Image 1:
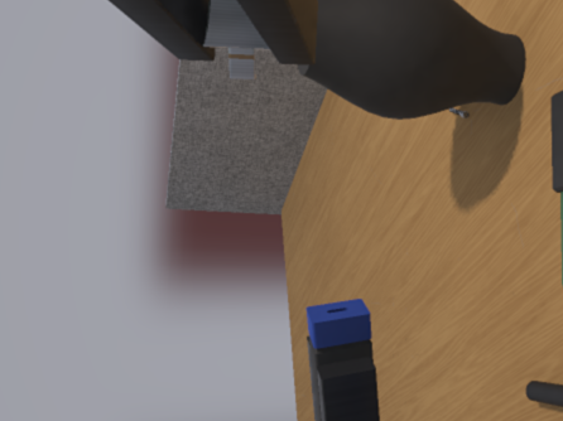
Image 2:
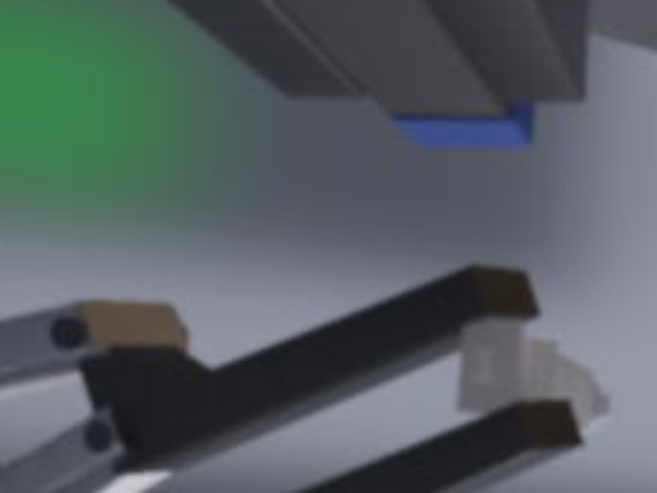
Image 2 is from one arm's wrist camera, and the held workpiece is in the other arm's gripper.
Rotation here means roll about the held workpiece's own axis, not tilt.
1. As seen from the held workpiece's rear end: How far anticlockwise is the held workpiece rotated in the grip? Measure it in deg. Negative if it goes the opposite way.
23

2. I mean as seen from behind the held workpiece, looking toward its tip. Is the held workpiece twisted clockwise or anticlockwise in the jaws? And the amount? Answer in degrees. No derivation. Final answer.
23 degrees anticlockwise

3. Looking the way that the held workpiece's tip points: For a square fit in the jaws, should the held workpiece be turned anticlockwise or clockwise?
clockwise

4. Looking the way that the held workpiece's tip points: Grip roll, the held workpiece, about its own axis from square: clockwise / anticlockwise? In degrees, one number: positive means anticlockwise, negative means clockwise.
23
